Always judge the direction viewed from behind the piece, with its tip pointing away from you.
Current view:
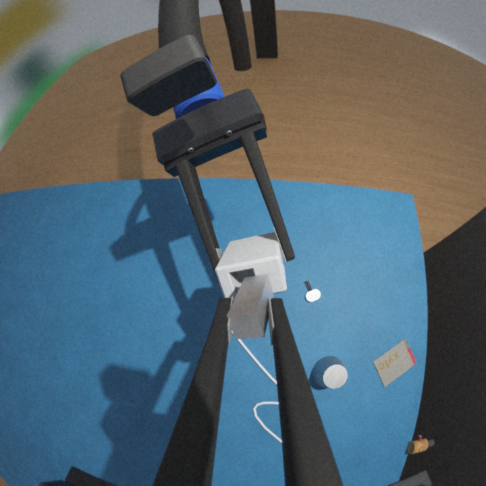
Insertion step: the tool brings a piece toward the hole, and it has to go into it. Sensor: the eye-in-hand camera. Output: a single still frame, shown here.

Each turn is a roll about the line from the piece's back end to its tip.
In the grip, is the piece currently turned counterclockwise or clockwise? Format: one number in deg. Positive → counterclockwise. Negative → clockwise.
16

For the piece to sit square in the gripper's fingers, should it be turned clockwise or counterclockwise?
Clockwise
